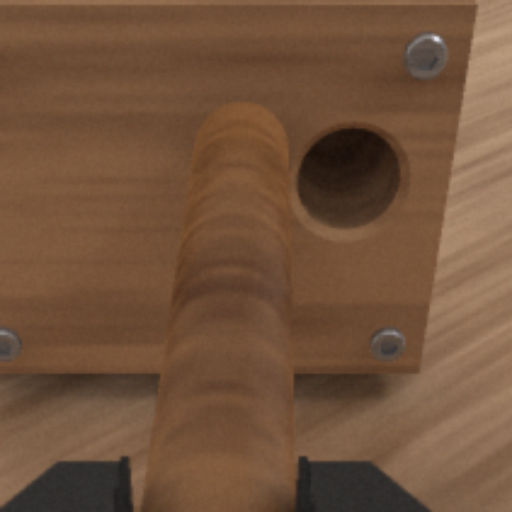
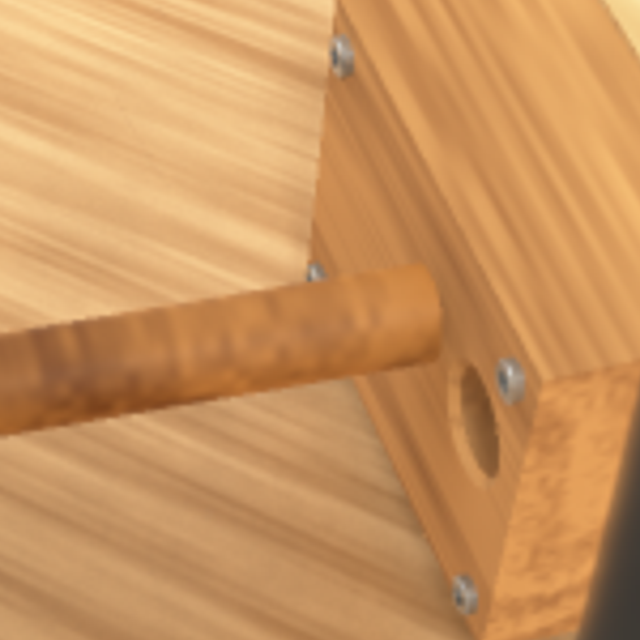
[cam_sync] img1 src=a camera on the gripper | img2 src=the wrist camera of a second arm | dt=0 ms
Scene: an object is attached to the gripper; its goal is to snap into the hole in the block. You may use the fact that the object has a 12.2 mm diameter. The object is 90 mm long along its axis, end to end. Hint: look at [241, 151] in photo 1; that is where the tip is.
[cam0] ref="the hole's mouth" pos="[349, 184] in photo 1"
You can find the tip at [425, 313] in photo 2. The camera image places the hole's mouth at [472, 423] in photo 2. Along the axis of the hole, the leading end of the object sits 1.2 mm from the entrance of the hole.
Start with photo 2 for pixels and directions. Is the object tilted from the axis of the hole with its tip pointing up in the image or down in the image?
Down

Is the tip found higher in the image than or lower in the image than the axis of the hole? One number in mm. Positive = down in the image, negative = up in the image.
-14.2

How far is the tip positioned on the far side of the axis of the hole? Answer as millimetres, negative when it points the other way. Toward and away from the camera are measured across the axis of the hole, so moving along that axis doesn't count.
5.4
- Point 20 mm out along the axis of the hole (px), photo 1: [364, 257]
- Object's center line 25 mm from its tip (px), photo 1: [235, 238]
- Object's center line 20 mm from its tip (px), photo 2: [265, 340]
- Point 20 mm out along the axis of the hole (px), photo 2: [312, 459]
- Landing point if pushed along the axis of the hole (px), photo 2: [434, 311]
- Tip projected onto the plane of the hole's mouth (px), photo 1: [241, 147]
